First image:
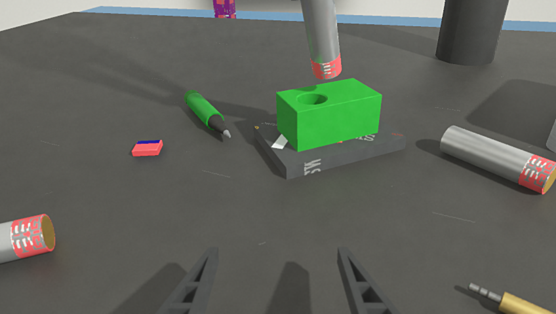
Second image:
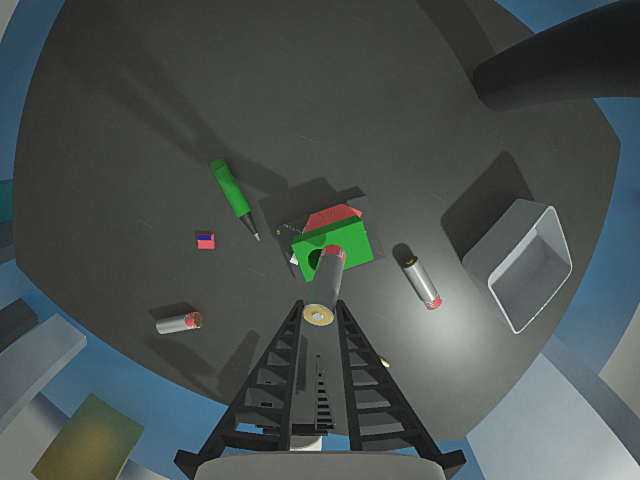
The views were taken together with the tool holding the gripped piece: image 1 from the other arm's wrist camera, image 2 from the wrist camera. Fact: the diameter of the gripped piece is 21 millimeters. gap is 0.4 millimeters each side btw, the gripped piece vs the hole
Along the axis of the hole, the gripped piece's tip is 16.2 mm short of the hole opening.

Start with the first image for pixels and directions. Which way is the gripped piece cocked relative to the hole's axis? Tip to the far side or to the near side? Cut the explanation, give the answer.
Far side
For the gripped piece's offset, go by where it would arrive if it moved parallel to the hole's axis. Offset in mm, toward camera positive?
-13 mm
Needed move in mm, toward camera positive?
13 mm
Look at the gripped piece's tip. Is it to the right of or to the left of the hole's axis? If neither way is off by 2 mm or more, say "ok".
Right
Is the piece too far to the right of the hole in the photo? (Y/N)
Y
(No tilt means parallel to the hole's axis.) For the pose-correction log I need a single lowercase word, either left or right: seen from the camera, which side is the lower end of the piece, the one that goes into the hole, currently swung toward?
right
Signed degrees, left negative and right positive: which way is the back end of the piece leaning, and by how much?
-8°
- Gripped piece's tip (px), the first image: (327, 70)
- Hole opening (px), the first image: (311, 98)
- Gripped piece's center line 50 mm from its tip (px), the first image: (318, 7)
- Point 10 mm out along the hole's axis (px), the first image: (311, 85)
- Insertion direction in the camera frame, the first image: [0.04, 0.85, 0.53]
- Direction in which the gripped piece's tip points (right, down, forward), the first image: [0.21, 0.64, 0.74]
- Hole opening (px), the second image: (319, 260)
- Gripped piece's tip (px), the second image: (333, 254)
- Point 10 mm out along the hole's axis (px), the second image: (319, 263)
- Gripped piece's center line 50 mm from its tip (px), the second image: (323, 294)
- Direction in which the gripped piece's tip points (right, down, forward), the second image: [0.19, -0.52, 0.83]
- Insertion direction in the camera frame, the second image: [0.00, -0.27, 0.96]
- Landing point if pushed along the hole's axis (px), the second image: (332, 248)
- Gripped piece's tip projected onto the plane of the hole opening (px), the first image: (326, 91)
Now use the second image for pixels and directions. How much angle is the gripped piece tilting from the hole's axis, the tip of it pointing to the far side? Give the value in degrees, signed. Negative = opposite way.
-16
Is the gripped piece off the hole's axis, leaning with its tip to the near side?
Yes
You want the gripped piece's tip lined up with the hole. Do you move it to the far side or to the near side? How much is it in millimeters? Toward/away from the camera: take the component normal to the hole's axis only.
Far side, 10 mm
